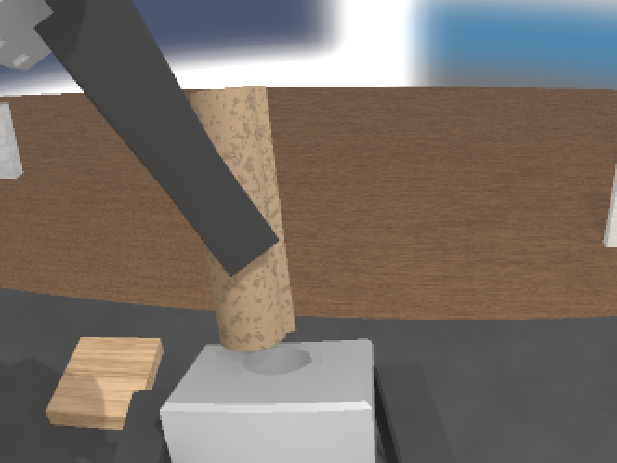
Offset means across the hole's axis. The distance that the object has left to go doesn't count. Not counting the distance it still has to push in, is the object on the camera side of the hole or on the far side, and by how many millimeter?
On the far side, 8.7 mm.
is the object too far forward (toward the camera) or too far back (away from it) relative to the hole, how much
too far back, 8.7 mm
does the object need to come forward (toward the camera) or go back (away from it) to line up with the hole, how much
forward, 8.7 mm
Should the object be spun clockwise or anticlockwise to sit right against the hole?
clockwise
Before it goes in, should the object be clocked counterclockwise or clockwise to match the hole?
clockwise
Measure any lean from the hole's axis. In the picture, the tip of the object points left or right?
right
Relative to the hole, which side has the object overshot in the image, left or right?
Left
